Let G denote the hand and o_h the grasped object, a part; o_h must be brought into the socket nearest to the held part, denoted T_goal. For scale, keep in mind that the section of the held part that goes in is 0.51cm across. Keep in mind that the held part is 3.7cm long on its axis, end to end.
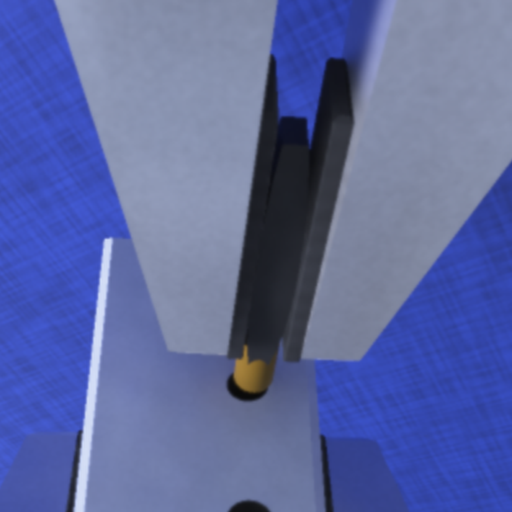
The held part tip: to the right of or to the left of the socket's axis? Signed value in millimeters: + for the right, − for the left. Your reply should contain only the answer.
0.7
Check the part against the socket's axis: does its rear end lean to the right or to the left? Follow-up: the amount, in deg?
Right, 3°
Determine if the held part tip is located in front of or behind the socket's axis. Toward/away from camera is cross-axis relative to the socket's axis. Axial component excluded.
Behind
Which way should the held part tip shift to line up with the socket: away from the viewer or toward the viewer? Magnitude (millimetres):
Toward, 0.7 mm
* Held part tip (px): (253, 377)
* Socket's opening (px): (247, 384)
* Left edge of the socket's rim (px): (227, 383)
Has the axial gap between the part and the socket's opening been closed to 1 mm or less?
Yes
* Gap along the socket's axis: 0.7 mm
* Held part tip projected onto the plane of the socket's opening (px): (252, 381)
